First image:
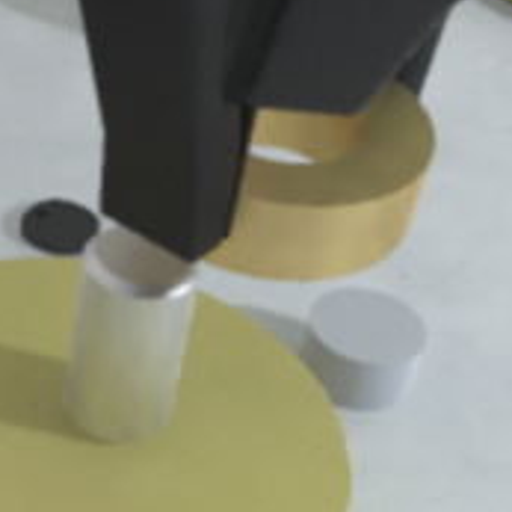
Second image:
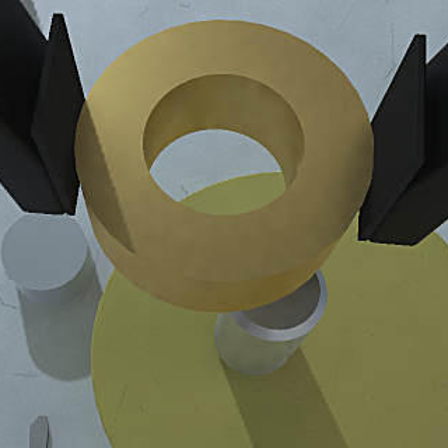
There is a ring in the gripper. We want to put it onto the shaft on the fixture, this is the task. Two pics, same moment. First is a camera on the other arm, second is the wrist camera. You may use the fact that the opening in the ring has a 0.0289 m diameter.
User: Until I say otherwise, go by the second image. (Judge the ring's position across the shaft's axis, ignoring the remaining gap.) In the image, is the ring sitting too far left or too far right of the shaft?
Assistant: Left

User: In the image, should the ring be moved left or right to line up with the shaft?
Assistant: Right

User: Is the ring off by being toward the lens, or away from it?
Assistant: Away from the lens, 12 mm.

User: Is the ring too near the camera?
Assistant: No

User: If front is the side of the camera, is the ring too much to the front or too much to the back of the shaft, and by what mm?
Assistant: Too much to the back, 12 mm.
